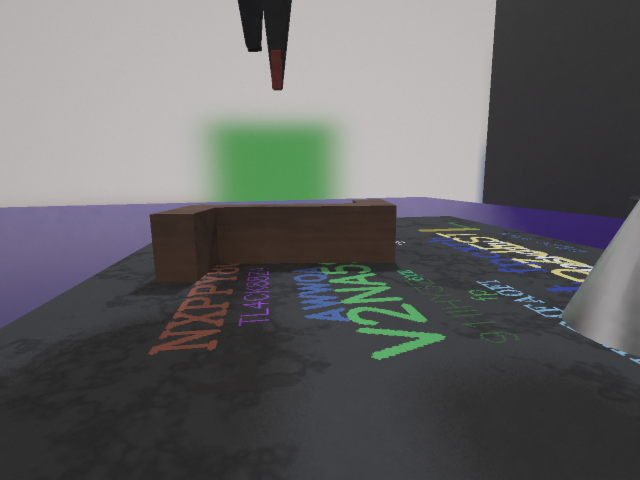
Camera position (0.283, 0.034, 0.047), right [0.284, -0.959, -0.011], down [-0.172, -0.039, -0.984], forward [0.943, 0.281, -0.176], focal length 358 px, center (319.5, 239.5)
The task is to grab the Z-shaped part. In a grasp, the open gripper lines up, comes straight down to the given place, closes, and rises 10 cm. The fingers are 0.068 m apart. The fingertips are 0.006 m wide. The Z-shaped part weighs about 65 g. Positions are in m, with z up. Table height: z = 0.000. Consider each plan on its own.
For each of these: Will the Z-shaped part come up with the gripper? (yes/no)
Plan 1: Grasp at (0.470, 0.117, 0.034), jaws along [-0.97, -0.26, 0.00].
no
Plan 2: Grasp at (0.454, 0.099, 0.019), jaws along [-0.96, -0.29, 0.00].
yes
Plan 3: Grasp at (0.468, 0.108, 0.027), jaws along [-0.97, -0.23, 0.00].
yes
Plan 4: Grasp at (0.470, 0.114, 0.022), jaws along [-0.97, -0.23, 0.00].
yes
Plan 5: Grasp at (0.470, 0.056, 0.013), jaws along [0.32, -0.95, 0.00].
no
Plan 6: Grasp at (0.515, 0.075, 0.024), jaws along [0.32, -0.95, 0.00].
yes
